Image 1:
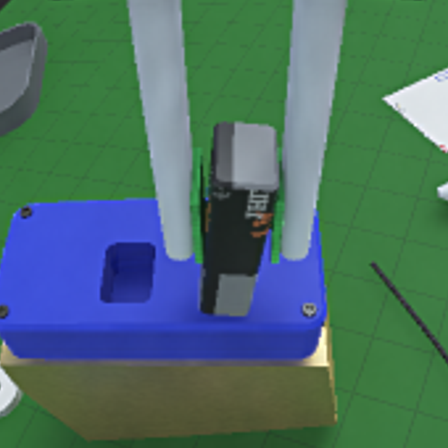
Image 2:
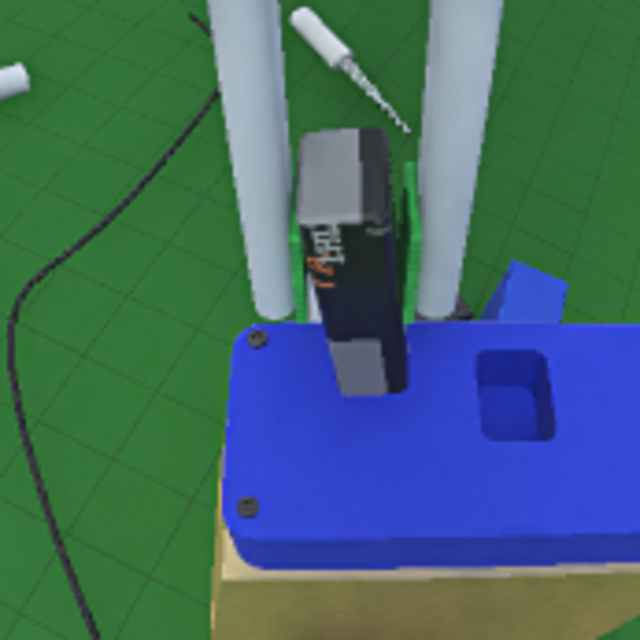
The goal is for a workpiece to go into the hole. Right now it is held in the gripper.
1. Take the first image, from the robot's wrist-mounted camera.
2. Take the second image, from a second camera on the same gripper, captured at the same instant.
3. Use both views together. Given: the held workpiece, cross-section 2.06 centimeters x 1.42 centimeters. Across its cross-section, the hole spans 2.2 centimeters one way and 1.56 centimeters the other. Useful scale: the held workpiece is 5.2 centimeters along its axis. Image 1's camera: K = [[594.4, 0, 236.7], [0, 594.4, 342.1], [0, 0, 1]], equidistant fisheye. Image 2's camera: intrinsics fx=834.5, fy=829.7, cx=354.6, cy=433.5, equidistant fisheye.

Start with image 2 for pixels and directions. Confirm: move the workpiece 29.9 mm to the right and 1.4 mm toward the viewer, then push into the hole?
No. Tilt the workpiece's back end 6° to the right, pivoting on its tip. Then make that move, and push it straight in.
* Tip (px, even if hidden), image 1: (224, 285)
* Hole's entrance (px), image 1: (127, 271)
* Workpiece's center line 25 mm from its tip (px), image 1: (233, 230)
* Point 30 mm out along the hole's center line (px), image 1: (110, 206)
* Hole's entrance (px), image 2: (515, 394)
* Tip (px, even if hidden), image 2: (373, 353)
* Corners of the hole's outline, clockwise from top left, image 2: (473, 349), (545, 349), (558, 441), (482, 442)
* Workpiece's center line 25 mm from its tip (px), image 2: (360, 278)
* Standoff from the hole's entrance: 3.7 mm
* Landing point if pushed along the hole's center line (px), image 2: (373, 363)
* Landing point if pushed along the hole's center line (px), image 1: (224, 292)
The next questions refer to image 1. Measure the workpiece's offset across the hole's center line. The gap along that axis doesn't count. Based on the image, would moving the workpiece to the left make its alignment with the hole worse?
No
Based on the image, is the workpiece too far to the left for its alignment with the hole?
No
